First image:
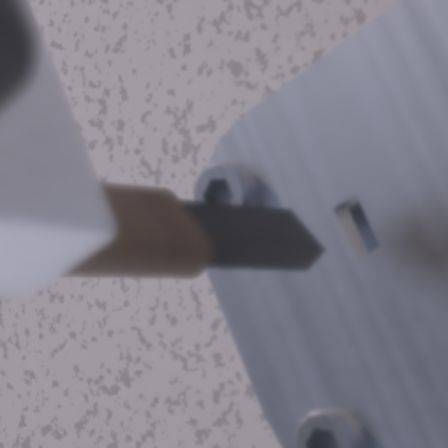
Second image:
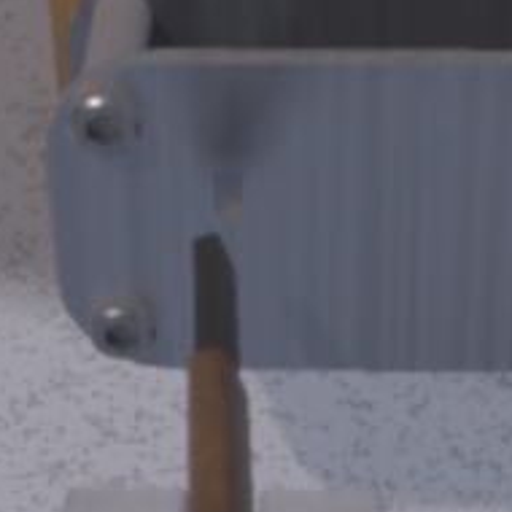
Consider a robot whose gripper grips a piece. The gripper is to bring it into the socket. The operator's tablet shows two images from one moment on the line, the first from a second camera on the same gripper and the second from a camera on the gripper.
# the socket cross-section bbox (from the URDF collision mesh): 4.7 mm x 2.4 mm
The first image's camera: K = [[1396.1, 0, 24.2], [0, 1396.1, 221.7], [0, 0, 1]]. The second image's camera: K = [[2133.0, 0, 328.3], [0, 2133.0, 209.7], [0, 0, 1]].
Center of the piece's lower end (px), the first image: (300, 239)
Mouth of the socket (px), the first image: (356, 227)
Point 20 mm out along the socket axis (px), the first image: (192, 227)
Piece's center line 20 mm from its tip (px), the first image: (135, 230)
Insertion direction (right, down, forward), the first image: [0.73, 0.00, 0.68]
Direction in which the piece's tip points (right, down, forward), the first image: [0.69, 0.04, 0.73]
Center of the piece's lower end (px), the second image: (214, 253)
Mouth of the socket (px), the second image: (228, 196)
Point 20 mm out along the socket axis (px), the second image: (215, 354)
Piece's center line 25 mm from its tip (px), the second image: (220, 469)
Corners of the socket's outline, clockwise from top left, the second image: (213, 174), (241, 174), (243, 217), (215, 217)
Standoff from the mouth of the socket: 6.9 mm
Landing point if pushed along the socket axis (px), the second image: (219, 202)
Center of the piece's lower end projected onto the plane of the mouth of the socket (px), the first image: (351, 239)

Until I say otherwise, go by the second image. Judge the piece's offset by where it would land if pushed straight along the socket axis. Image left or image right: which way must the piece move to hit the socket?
Image right

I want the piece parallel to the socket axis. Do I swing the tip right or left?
Right

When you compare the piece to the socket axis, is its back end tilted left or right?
Right

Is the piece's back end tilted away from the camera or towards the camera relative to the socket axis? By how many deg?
Towards, 1°

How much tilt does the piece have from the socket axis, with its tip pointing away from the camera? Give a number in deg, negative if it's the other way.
1

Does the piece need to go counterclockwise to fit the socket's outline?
No

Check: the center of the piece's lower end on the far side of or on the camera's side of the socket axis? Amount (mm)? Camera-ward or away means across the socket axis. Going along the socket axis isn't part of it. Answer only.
Far side, 0.7 mm

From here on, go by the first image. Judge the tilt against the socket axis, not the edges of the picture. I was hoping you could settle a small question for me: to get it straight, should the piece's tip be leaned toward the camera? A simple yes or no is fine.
Yes

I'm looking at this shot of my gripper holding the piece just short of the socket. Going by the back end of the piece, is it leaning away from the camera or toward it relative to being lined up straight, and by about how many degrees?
Toward the camera, 4°
